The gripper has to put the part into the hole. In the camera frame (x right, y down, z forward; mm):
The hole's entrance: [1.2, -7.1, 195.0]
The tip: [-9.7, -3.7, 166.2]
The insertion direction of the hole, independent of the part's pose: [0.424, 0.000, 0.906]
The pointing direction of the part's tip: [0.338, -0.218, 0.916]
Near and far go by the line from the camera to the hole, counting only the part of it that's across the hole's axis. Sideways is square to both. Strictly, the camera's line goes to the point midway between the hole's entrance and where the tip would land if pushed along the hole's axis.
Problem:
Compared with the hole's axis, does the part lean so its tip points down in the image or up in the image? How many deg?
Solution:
Up, 12 deg

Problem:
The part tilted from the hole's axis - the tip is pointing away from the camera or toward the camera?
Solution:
Away

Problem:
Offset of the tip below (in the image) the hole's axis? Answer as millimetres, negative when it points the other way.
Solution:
3.2

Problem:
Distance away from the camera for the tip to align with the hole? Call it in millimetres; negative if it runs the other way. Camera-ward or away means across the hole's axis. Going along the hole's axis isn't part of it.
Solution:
2.5
